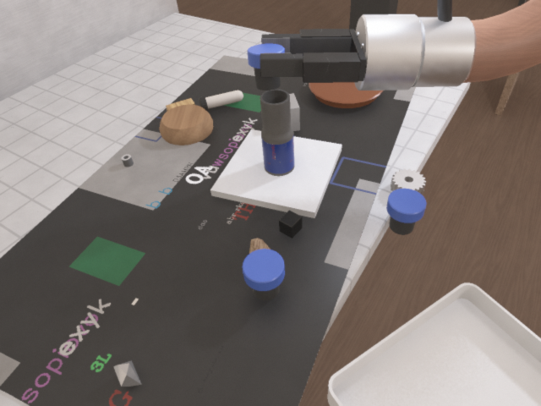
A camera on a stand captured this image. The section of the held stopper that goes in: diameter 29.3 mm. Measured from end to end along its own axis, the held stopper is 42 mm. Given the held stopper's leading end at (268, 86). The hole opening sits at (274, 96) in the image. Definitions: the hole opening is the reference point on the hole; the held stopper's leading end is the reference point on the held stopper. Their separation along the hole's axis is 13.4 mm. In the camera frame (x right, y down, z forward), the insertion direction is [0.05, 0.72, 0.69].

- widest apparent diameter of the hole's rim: 25 px
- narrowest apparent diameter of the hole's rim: 13 px
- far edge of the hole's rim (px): (274, 90)
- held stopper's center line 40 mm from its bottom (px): (265, 50)
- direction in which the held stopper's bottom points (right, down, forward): [0.05, 0.81, 0.59]
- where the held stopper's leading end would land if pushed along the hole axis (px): (268, 96)
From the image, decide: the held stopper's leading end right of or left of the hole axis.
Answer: left
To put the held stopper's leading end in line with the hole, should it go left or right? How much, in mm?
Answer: right, 7.0 mm
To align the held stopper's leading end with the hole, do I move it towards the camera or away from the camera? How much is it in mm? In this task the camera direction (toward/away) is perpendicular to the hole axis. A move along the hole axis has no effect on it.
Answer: Hard to tell from this view: somewhere between 10.0 mm towards and 0.0 mm. I'd look again from closer, or from another side.
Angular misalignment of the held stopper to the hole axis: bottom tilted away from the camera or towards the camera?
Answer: towards
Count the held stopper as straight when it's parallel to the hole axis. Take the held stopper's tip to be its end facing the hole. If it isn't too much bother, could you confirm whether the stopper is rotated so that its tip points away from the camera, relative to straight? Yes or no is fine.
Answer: No
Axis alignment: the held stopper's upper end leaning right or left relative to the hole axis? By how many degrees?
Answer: 0 degrees
